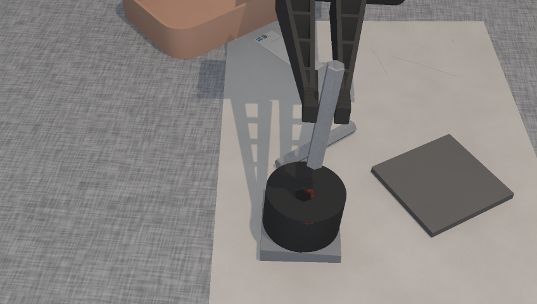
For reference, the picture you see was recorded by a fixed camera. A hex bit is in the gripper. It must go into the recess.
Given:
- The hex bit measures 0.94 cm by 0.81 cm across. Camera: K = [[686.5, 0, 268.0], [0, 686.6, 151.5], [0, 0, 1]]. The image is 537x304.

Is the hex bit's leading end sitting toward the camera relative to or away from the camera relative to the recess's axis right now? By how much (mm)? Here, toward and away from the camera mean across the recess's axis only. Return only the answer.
Toward, 2.1 mm
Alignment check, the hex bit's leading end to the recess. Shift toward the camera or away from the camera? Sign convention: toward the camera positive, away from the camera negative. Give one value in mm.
-2.1
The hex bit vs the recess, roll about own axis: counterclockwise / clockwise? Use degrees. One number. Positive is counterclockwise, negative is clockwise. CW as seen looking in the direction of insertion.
0
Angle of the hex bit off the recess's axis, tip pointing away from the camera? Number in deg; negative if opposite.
-3
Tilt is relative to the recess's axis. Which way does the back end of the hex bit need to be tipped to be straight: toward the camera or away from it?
The back end needs to be tipped toward the camera.
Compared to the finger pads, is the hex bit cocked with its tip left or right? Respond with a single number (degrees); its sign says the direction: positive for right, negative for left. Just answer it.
-4
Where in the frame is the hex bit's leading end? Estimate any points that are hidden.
(314, 164)
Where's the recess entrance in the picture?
(303, 194)
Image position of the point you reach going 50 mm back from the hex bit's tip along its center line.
(330, 91)
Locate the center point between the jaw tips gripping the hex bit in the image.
(326, 115)
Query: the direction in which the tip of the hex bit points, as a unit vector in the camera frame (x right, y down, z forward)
[-0.12, 0.74, 0.66]
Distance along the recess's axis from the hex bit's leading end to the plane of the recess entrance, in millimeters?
27.4 mm
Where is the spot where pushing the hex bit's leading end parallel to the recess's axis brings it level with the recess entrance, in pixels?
(308, 197)
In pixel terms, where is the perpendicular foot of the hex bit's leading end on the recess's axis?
(308, 160)
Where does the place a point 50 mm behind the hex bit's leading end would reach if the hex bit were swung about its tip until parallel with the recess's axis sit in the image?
(326, 94)
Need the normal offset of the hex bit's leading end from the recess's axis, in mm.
3.7 mm
